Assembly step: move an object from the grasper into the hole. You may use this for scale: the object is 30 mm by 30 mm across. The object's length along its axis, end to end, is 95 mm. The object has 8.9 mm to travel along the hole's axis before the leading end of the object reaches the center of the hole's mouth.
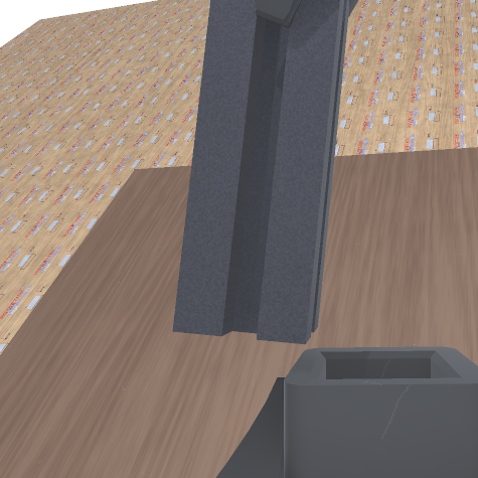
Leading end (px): (254, 329)
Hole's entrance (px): (380, 362)
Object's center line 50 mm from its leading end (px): (274, 138)
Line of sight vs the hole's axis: 79°
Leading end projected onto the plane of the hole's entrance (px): (254, 363)
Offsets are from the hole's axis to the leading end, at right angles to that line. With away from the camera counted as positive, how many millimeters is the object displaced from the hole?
3.4 mm
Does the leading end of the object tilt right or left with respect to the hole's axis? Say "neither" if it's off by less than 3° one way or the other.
Left
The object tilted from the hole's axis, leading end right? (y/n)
No
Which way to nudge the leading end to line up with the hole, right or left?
Right
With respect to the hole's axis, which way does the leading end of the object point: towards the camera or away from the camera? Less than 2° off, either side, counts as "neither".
neither
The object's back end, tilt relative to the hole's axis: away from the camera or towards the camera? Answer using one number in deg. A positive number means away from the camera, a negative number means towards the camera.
-1
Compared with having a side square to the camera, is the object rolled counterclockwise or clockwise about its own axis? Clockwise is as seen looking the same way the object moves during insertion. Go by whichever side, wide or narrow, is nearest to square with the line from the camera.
Clockwise
